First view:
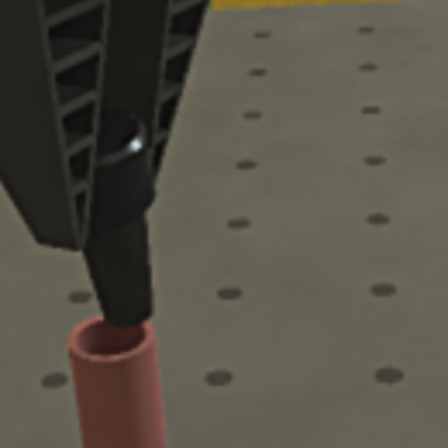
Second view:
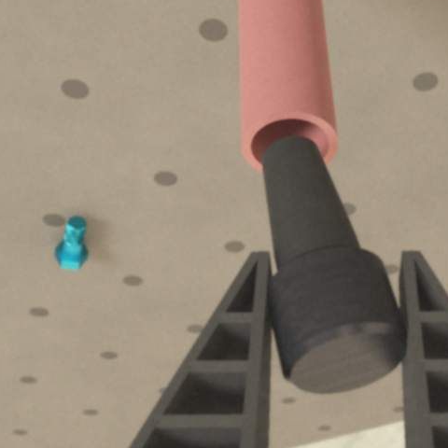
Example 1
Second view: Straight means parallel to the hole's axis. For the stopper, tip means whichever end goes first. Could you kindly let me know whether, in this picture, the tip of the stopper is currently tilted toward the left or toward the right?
The tip is tilted toward the left.
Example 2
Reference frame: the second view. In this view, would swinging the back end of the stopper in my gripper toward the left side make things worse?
No
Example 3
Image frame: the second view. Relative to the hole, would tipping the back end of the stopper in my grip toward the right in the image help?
No
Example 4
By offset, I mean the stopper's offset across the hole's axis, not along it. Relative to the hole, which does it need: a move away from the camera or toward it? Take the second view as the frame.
away
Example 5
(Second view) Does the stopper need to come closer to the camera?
No.
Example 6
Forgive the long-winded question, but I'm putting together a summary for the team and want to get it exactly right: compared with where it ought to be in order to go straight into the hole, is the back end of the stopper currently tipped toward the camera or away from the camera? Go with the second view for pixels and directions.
Toward
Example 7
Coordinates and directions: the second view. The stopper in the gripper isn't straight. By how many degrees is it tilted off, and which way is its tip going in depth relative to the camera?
2°, tip away from the camera
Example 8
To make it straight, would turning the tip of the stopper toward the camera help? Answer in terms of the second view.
Yes
